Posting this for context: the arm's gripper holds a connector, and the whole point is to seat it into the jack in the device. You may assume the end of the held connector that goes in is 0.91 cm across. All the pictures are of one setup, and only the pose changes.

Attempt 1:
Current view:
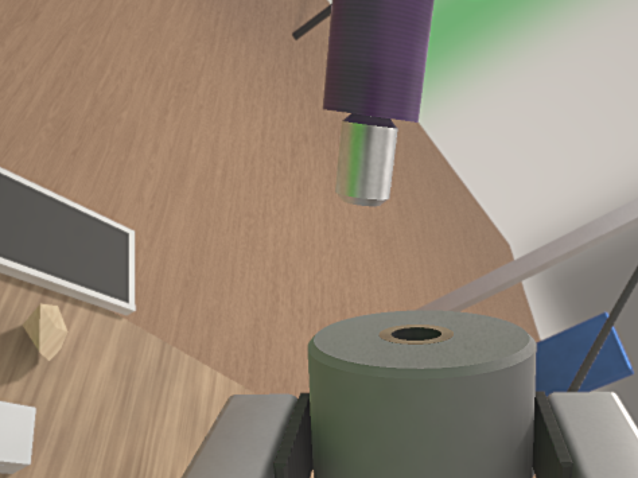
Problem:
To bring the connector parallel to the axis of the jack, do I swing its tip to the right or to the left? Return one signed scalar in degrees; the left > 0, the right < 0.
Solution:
-8
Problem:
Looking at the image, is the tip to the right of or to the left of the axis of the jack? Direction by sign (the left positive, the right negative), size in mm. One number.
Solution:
9
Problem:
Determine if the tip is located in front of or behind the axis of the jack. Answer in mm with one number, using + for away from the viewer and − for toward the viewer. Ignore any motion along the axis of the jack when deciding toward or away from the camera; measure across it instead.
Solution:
-6
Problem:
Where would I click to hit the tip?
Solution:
[361, 202]
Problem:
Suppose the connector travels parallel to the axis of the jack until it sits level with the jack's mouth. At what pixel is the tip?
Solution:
[365, 344]

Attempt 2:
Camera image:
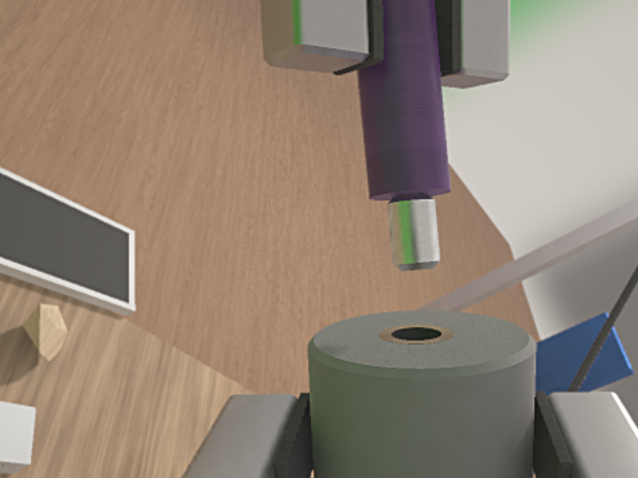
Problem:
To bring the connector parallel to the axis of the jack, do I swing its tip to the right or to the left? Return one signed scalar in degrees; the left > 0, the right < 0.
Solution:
5
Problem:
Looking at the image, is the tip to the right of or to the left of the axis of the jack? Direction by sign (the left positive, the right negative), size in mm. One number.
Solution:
0
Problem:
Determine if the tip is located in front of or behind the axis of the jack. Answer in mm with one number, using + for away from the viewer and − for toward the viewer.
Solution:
4
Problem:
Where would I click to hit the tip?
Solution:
[417, 269]
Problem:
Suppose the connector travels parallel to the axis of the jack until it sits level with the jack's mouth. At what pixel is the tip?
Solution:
[417, 328]

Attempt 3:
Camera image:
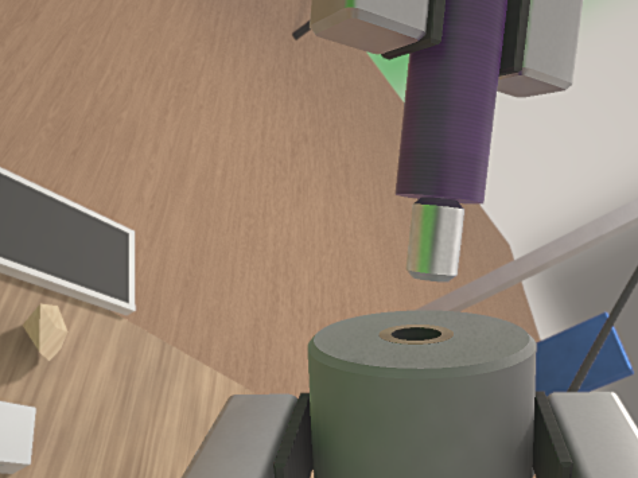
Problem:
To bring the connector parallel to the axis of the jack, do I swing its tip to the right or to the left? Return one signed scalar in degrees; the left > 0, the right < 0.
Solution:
-7
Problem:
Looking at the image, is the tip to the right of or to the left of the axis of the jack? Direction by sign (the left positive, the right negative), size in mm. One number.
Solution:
-3
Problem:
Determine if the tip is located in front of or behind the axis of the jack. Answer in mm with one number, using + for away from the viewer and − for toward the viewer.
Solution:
-4
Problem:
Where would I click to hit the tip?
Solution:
[430, 279]
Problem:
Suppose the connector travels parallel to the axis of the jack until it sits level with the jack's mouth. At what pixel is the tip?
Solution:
[430, 340]

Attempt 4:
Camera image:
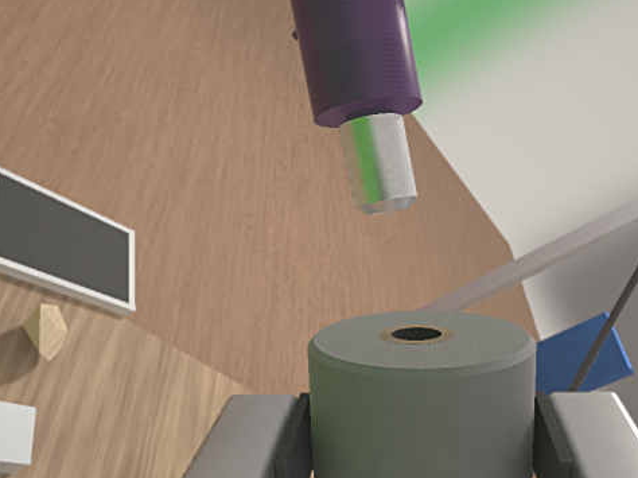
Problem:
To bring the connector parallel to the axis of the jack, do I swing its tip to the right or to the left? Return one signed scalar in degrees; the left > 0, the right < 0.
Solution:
10
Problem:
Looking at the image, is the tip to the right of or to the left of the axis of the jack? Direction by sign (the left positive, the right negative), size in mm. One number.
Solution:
4
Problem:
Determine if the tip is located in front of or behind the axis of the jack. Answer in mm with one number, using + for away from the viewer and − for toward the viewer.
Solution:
-22
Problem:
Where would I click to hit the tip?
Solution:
[387, 212]
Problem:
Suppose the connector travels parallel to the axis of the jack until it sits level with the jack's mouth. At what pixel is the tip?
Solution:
[390, 373]

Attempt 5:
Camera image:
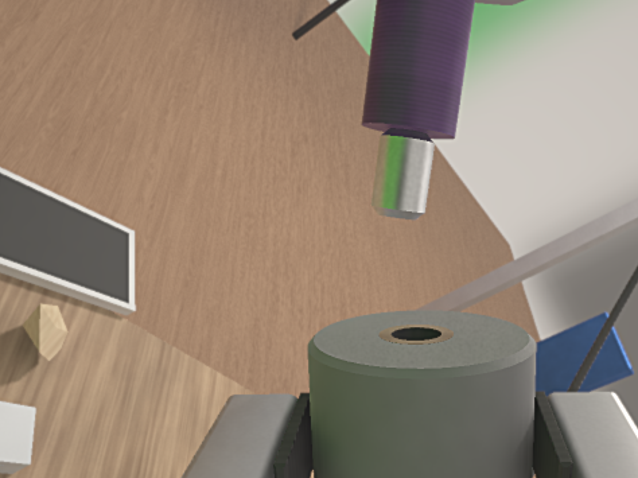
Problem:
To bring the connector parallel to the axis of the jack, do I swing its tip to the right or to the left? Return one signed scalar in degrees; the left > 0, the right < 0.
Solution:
-9
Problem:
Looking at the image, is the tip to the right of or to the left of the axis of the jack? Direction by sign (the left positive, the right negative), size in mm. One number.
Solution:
3
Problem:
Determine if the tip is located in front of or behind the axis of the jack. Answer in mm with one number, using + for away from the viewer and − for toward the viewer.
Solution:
-7
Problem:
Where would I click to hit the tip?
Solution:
[396, 217]
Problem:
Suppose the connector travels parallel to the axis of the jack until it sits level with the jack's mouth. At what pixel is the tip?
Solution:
[398, 345]

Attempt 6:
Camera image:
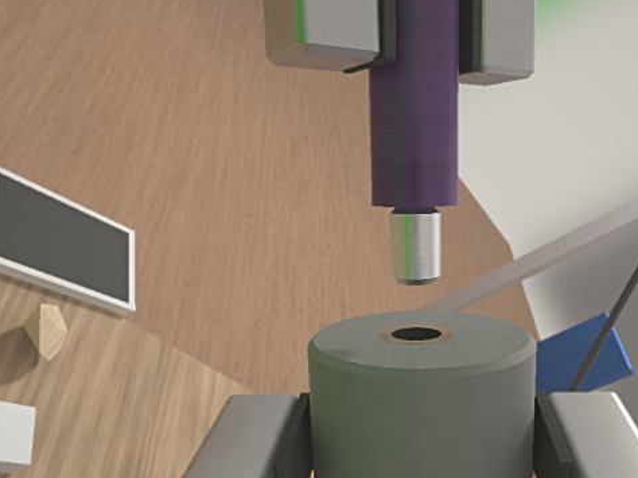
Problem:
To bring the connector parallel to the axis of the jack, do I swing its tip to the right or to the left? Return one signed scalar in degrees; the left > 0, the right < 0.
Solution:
0
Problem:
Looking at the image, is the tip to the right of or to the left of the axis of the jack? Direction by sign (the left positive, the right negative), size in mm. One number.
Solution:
0
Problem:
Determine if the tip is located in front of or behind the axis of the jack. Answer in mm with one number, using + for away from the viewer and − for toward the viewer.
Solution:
0
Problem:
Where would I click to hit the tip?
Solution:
[415, 282]
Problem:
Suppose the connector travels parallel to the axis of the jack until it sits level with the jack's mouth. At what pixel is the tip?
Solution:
[416, 333]

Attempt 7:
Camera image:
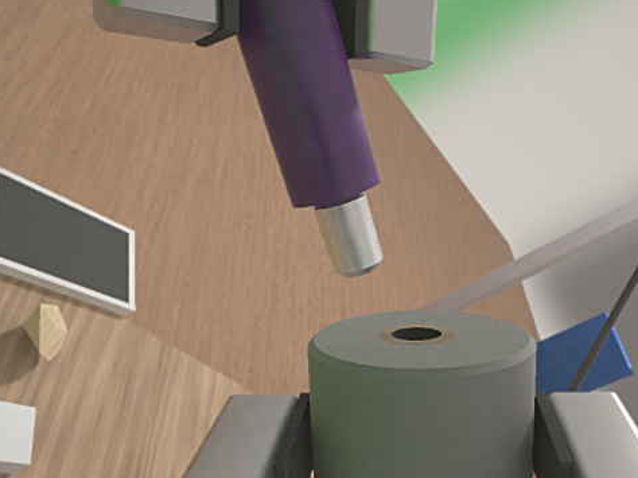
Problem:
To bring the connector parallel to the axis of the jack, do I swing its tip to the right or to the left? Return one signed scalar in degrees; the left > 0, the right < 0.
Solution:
14
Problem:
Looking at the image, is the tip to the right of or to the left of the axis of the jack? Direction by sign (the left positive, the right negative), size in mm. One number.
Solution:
10
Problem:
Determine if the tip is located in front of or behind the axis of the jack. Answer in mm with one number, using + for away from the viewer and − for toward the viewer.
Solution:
-4
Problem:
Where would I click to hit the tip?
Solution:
[360, 270]
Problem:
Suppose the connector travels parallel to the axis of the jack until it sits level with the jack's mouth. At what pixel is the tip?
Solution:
[362, 340]

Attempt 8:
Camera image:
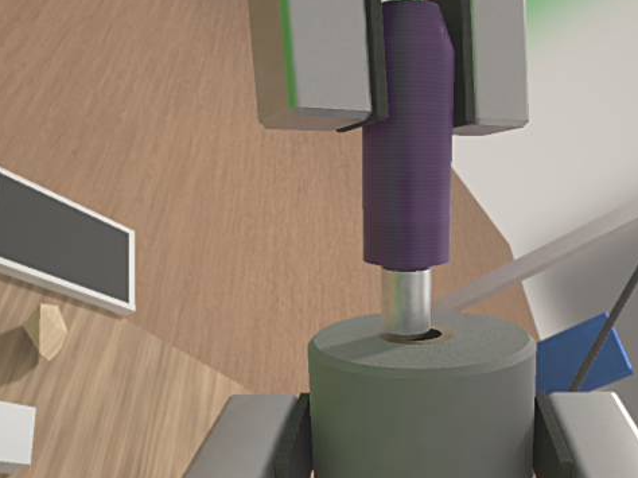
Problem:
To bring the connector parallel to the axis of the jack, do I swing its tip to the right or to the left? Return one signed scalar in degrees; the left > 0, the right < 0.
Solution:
-1
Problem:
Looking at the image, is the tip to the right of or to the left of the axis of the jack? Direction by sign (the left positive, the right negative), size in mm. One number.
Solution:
2
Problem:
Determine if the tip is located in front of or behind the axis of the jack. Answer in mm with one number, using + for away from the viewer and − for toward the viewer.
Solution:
-1
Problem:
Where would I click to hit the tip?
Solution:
[405, 334]
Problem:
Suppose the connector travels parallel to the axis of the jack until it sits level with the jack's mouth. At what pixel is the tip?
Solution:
[405, 336]
